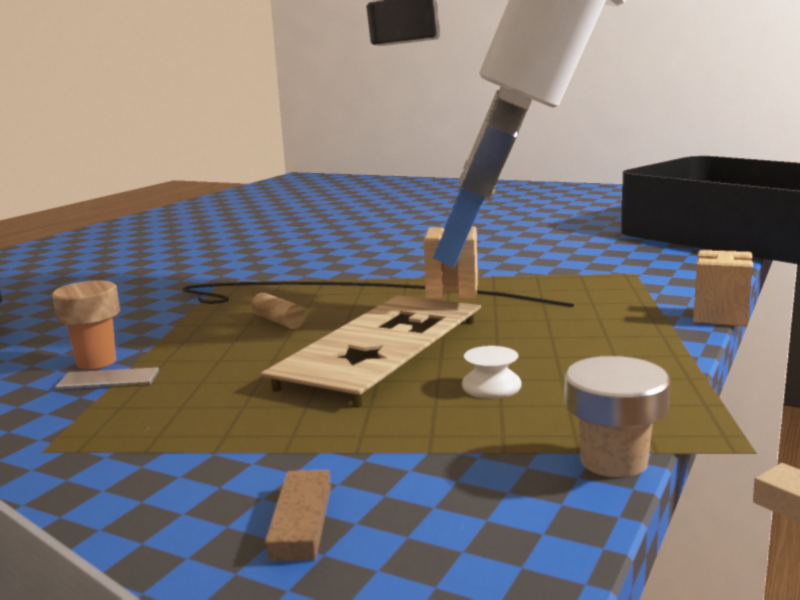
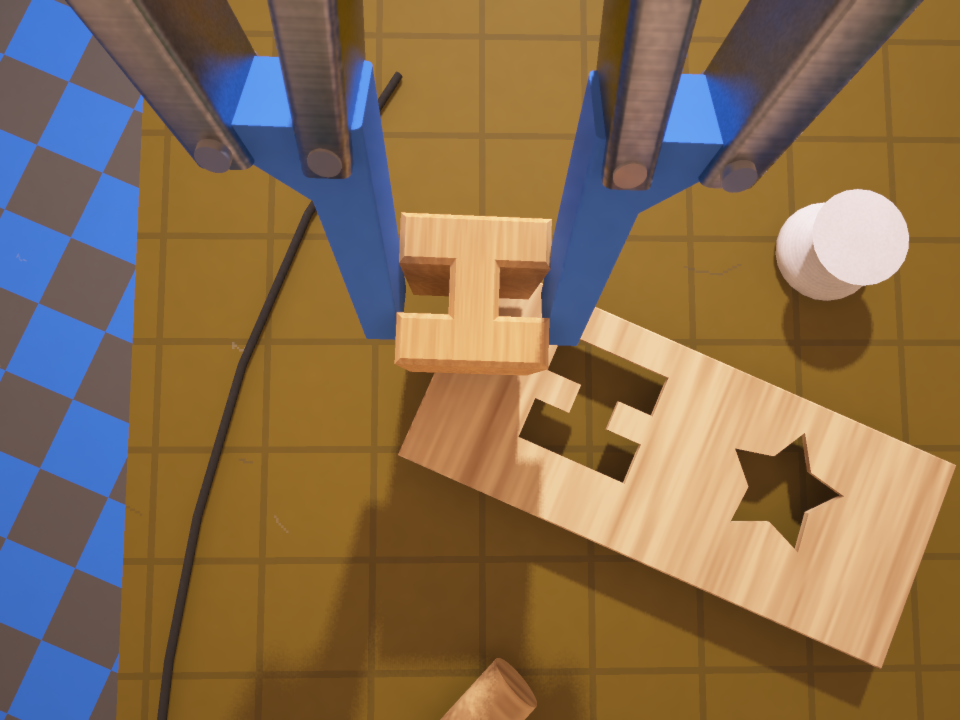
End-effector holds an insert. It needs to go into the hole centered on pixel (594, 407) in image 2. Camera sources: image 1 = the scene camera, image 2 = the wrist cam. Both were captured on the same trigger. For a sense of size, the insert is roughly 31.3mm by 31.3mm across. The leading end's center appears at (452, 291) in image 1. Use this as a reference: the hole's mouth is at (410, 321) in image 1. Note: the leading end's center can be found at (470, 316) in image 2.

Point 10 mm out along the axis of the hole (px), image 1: (409, 306)
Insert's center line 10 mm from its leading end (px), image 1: (451, 276)
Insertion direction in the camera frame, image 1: [0.05, 0.95, 0.30]
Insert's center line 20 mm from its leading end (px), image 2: (472, 304)
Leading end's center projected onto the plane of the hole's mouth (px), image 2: (470, 320)
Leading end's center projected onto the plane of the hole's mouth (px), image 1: (452, 303)
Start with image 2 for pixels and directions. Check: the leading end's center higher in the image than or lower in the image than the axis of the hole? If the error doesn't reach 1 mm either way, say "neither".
Higher
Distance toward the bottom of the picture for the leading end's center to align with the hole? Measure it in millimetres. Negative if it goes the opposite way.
24.8
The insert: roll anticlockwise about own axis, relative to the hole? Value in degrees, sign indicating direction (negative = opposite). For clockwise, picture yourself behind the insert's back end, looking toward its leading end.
22
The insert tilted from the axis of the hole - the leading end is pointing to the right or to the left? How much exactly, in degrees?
1 degree left
